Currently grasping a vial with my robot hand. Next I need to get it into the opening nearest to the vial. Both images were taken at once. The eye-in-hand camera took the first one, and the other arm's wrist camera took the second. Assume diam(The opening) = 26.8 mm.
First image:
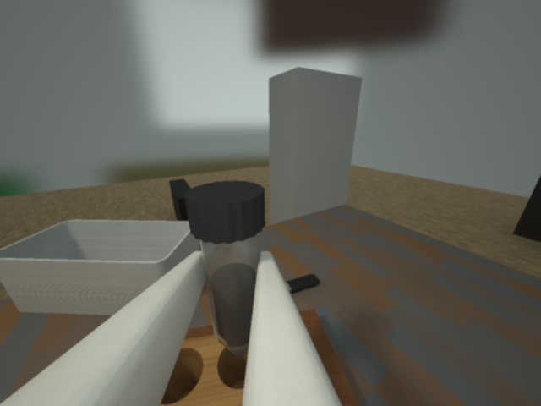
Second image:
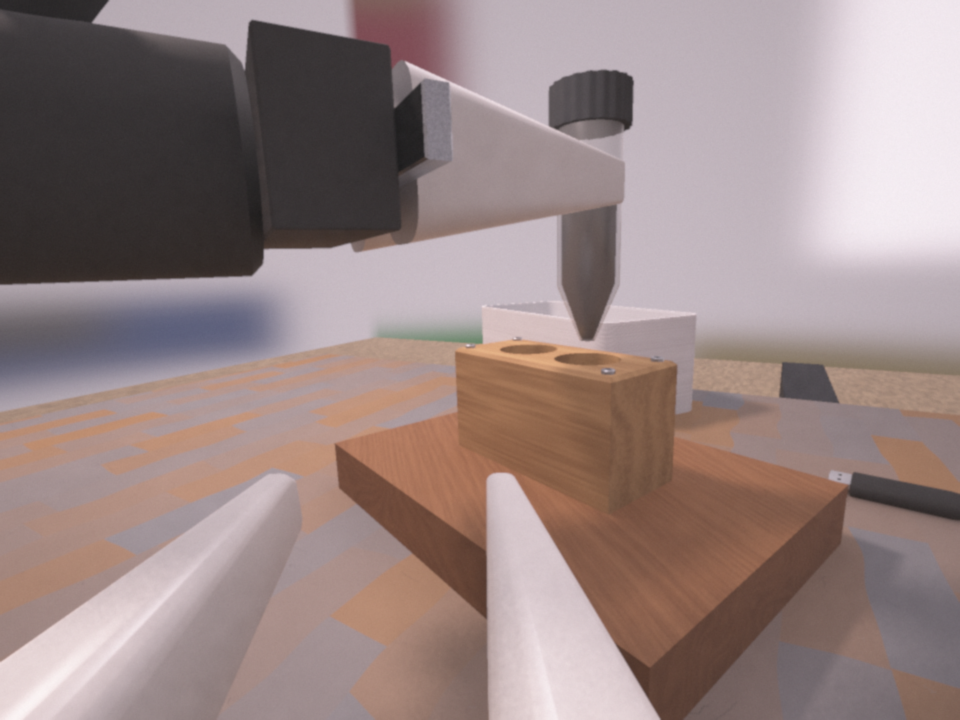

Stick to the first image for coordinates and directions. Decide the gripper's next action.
It's lined up and straight, so guide it straight in.
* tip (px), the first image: (240, 351)
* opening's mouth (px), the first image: (241, 360)
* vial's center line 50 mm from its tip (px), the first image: (234, 280)
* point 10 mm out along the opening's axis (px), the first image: (240, 348)
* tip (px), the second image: (587, 340)
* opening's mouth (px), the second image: (587, 358)
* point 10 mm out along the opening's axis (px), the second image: (587, 334)
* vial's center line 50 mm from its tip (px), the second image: (588, 211)
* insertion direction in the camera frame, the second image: [0.03, 0.98, 0.19]
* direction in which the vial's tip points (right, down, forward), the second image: [0.03, 0.98, 0.19]
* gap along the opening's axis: 7.7 mm
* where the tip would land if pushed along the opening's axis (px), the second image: (587, 358)
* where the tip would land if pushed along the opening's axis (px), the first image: (241, 360)
